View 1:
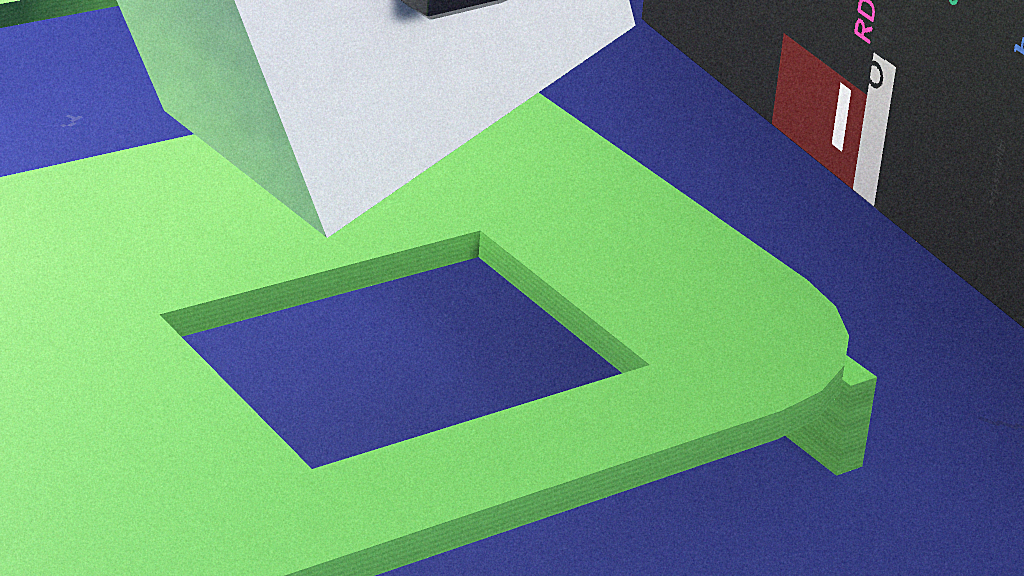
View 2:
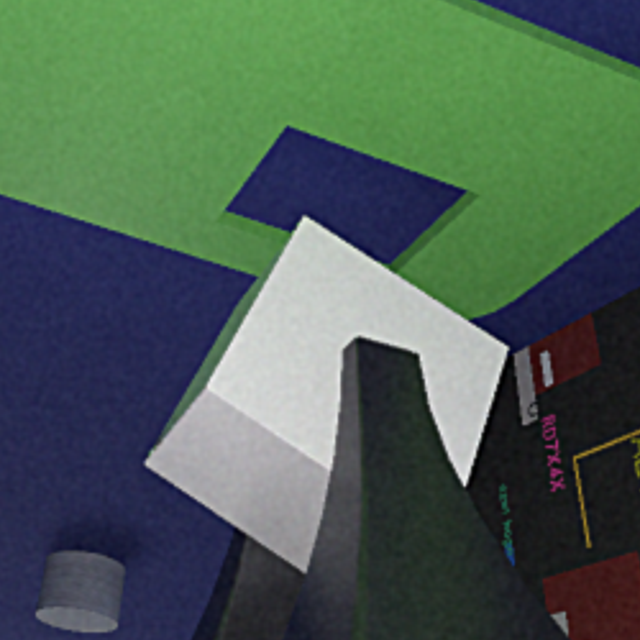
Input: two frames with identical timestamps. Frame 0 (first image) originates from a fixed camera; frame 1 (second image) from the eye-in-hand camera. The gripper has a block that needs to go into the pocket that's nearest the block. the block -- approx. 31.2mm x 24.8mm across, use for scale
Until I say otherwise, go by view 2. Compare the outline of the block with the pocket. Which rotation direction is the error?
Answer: Counterclockwise
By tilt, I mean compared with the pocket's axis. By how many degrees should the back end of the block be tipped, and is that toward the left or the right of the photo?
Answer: 19°, toward the right.
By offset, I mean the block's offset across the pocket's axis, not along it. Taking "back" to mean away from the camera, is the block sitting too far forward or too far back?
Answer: too far forward
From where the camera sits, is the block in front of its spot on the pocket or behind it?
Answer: in front
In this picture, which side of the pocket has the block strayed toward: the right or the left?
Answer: It has strayed toward the right.
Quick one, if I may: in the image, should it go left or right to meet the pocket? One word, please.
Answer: left
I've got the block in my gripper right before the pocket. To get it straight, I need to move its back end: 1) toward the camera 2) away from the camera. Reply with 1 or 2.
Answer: 2
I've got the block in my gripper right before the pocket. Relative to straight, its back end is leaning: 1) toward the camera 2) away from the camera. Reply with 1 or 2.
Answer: 1
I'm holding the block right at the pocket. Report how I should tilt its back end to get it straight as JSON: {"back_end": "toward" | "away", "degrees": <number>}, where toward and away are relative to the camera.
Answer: {"back_end": "away", "degrees": 10}
